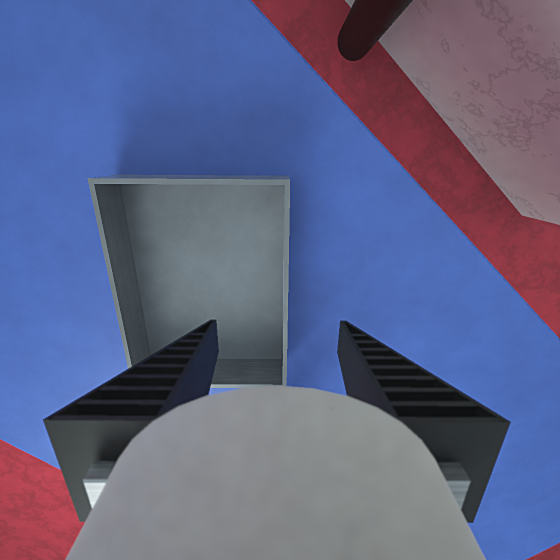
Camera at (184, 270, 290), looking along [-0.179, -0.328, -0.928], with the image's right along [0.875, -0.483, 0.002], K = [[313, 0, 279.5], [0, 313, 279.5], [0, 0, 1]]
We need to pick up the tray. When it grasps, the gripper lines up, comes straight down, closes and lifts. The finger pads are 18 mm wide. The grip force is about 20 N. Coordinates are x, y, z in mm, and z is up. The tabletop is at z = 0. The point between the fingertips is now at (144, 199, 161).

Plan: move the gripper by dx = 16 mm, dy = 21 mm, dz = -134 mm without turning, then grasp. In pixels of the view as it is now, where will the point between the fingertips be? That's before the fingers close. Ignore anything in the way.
(283, 223)

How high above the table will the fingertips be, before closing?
27 mm

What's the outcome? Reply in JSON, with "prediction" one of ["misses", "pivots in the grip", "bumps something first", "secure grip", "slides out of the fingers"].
{"prediction": "secure grip"}
